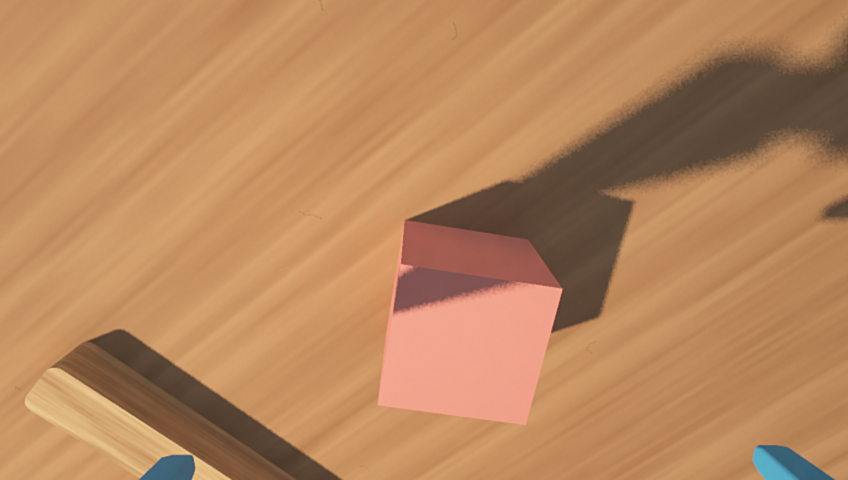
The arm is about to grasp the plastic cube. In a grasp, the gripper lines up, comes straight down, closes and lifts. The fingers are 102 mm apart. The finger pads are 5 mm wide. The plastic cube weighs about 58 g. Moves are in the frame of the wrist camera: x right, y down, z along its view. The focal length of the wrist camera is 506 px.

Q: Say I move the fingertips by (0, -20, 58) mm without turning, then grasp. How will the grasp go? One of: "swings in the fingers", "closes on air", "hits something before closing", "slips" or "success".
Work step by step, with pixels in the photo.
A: Open fingertips: (285, 308) and (628, 304)
Their height above the table: 17 mm
Way in: clear.
The fingers overlap it by 23 mm from their tips.
Width at the pads: 41 mm
Once gripped, the pads press on it about 10° from head-on.
Weight: about 58 g
Center of mass: (460, 314), 2 mm horizontally from the middle of where it's gripped
The pads can hold that.
Answer: success

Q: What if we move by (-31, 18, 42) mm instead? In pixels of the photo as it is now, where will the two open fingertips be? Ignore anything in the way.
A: (149, 460) and (535, 454)

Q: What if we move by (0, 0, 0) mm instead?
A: (195, 461) and (752, 452)

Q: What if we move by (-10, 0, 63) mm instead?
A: (256, 372) and (589, 367)
